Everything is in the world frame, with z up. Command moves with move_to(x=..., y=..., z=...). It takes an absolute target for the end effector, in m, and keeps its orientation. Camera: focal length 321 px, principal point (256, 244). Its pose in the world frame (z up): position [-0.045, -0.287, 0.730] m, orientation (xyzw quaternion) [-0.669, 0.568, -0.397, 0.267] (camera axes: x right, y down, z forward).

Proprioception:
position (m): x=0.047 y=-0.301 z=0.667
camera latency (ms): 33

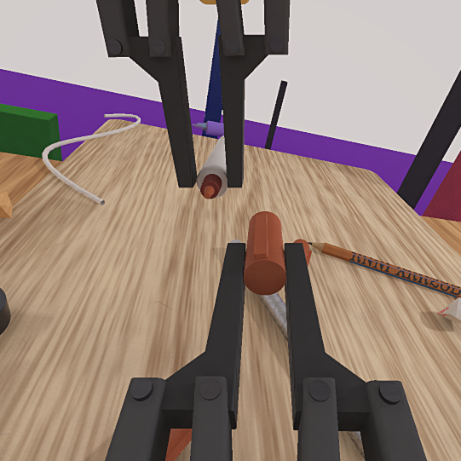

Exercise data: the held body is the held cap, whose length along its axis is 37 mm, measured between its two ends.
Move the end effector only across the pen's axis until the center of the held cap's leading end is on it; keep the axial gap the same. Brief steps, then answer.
Now at x=0.047 y=-0.301 z=0.667
Move by x=0.000 y=0.026 z=0.006
x: 0.047 + 0.000 = 0.047
y: -0.301 + 0.026 = -0.275
z: 0.667 + 0.006 = 0.673
Answer: move_to(x=0.047, y=-0.275, z=0.673)
